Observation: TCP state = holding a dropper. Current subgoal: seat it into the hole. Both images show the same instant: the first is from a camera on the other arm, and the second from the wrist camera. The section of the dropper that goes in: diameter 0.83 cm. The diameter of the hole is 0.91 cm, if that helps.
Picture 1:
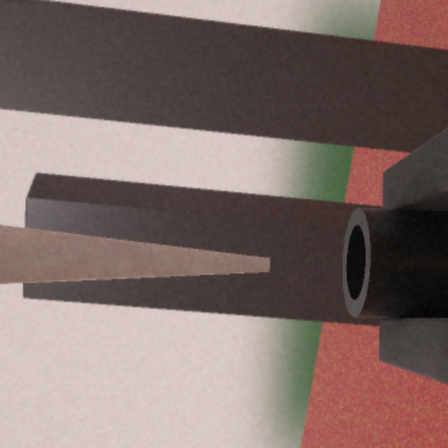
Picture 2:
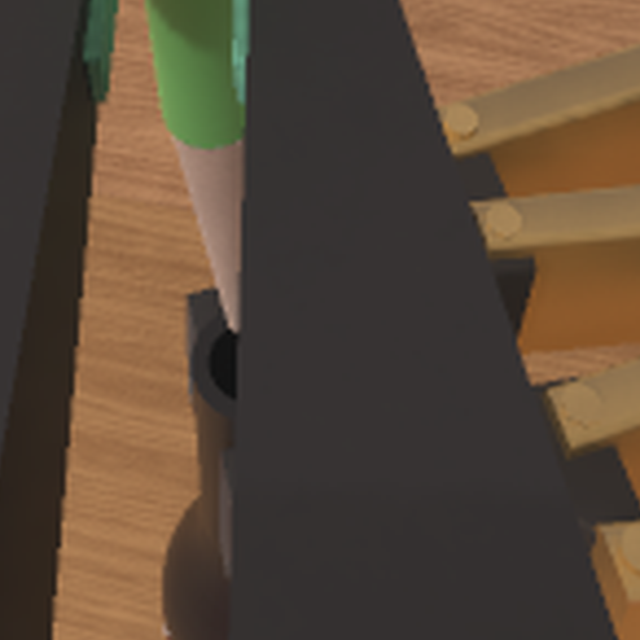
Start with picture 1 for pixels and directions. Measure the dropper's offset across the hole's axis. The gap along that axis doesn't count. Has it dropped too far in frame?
Yes

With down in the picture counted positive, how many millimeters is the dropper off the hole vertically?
0.6 mm

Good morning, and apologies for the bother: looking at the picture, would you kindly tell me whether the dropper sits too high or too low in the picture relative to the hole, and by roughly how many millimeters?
Too low, by 0.6 mm

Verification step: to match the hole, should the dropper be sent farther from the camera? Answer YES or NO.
NO

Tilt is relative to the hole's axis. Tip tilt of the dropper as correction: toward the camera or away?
As correction, the tip should be tilted 2.4° away from the camera.

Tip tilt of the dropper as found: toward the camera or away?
As found, the tip is tilted 2.4° toward the camera.

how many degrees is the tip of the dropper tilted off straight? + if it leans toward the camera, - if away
+2.4°
